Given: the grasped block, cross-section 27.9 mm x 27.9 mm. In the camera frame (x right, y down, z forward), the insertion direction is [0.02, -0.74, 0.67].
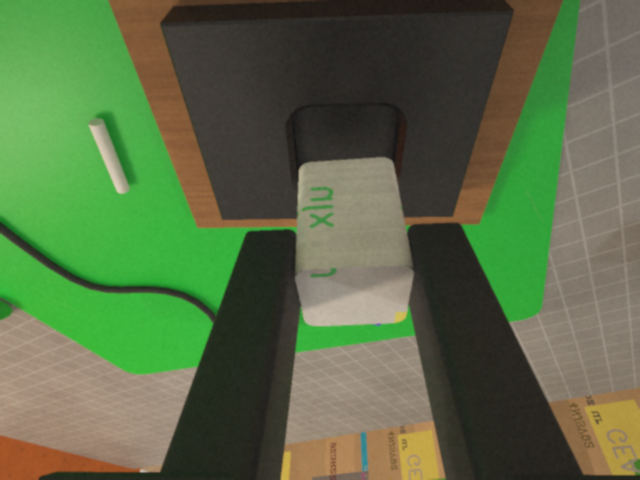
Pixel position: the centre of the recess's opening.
x=345, y=156
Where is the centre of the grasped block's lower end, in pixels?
x=347, y=194
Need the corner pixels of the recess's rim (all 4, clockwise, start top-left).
x=289, y=111, x=403, y=108, x=392, y=194, x=298, y=195
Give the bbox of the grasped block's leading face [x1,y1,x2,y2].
[297, 156, 394, 226]
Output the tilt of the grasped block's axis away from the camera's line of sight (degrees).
44°
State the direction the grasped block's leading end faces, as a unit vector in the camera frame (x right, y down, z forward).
[-0.01, -0.77, 0.63]
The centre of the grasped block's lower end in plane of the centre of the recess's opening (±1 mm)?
No
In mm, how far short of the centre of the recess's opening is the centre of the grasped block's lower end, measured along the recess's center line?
15.0 mm
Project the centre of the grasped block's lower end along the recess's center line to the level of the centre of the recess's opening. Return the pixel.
x=345, y=165
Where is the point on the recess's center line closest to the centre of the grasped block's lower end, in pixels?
x=346, y=185
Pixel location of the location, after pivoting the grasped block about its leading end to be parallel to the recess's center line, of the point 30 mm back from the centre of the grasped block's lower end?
x=350, y=270
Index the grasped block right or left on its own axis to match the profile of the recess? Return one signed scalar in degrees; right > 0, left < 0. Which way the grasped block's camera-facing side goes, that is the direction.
2
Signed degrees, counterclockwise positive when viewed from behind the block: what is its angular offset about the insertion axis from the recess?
+2
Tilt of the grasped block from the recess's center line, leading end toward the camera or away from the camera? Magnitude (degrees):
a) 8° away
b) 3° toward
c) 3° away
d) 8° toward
b
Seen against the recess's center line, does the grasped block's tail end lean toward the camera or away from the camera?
Away
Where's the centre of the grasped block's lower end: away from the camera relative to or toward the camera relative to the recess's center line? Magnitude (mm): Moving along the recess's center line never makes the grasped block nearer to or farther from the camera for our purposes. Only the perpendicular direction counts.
Away, 3.5 mm
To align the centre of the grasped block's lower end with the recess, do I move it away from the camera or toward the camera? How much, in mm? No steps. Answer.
Toward, 3.5 mm
